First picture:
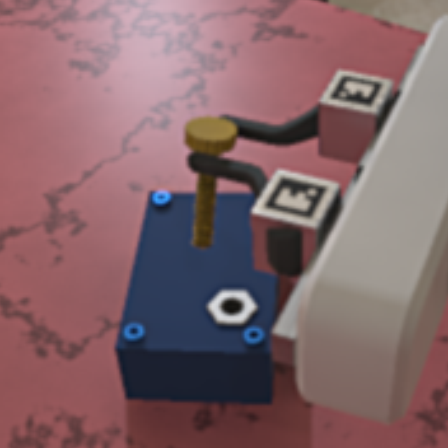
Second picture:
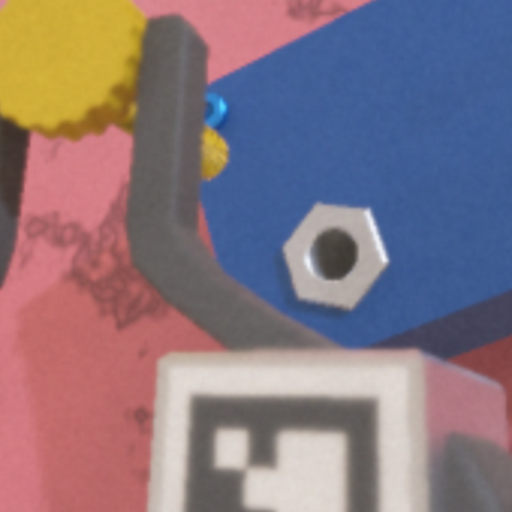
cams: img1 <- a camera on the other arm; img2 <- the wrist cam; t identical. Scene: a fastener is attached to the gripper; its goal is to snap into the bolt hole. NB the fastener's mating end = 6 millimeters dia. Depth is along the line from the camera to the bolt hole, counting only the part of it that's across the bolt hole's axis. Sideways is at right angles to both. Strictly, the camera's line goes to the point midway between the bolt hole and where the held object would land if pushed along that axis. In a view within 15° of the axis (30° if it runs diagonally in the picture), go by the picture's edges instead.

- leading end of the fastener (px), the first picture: [202, 243]
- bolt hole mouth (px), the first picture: [232, 306]
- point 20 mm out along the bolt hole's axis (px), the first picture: [228, 260]
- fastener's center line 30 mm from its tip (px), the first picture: [208, 155]
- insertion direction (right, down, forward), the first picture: [0.08, 0.79, 0.61]
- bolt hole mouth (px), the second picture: [331, 254]
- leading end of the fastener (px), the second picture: [205, 156]
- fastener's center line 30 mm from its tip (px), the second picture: [99, 78]
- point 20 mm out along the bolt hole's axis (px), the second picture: [270, 220]
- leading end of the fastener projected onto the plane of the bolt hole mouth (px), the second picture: [303, 214]
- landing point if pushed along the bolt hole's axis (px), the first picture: [209, 310]
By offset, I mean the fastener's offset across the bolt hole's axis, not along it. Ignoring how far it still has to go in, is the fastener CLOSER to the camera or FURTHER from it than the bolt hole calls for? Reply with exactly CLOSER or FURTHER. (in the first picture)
CLOSER
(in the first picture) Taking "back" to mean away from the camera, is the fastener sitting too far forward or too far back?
too far forward
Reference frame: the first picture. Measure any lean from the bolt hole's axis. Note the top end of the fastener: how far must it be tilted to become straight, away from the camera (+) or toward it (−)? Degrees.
-7°
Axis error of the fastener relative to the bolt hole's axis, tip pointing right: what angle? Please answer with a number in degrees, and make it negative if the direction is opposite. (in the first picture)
-8
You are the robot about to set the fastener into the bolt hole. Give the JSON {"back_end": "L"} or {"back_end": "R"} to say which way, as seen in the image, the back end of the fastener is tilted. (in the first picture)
{"back_end": "R"}
